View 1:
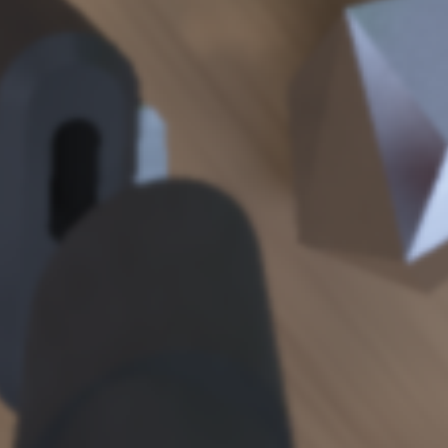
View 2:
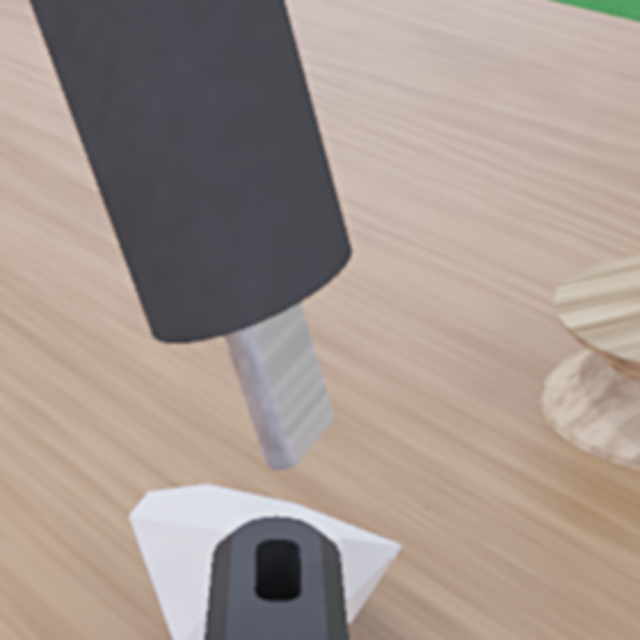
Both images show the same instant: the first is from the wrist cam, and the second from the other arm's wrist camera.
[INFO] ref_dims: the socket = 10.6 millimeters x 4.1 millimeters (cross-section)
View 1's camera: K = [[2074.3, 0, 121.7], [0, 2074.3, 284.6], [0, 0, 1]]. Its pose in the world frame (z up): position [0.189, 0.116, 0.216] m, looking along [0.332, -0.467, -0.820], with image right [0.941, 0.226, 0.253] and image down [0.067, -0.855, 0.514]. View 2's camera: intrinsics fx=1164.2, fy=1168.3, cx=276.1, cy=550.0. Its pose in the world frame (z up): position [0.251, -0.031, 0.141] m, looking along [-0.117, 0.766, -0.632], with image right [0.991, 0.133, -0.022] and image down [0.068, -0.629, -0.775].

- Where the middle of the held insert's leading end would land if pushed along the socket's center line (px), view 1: [97, 187]
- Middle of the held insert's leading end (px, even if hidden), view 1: [142, 241]

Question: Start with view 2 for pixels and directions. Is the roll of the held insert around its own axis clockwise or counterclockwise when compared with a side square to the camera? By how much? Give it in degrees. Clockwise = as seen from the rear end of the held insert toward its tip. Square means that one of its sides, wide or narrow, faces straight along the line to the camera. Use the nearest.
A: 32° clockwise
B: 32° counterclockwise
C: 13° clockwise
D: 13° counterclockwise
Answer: A
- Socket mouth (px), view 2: [278, 569]
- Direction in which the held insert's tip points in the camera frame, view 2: [0.29, 0.83, 0.47]
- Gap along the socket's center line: 1.2 cm
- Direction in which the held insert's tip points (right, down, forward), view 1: [0.00, -0.36, 0.93]

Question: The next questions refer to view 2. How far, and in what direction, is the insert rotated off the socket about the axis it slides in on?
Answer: 26 degrees clockwise
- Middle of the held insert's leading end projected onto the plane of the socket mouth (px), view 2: [300, 572]

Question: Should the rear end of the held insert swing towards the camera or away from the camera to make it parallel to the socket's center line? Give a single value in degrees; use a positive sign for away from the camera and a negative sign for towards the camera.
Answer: 0
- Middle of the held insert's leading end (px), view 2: [302, 442]
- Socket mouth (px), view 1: [74, 182]
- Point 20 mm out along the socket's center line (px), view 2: [278, 350]
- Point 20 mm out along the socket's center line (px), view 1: [149, 275]
